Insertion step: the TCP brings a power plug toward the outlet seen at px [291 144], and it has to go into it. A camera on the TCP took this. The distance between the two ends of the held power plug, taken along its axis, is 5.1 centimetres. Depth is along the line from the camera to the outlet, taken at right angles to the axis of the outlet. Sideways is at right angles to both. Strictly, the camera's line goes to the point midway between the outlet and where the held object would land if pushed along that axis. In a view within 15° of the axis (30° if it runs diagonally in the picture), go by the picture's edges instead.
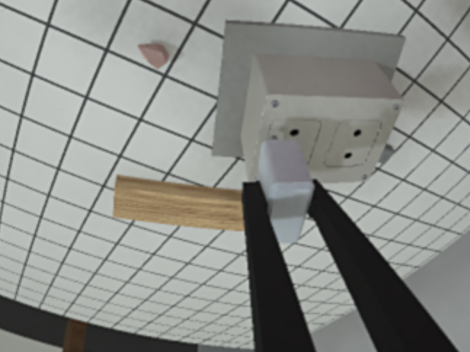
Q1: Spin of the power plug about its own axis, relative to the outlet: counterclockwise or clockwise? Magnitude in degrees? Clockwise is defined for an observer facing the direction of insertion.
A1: counterclockwise, 2.5°

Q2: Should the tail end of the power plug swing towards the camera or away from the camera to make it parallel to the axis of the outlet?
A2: away

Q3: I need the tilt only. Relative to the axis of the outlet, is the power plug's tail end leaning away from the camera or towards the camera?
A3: towards

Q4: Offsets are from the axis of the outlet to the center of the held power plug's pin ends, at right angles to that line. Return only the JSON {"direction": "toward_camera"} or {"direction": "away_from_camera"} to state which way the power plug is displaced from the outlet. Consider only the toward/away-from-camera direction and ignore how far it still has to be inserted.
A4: {"direction": "toward_camera"}

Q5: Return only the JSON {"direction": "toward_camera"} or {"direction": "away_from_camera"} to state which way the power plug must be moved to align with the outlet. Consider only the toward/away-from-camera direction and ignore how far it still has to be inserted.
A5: {"direction": "away_from_camera"}

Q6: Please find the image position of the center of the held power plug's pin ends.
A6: [271, 152]

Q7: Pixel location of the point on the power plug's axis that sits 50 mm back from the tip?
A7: [286, 216]

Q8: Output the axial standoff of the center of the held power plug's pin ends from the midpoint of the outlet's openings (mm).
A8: 11.8 mm

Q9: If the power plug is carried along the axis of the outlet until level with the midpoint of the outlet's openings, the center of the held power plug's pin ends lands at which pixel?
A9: [267, 138]

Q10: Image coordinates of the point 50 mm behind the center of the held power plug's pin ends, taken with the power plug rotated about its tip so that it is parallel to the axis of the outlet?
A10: [288, 225]
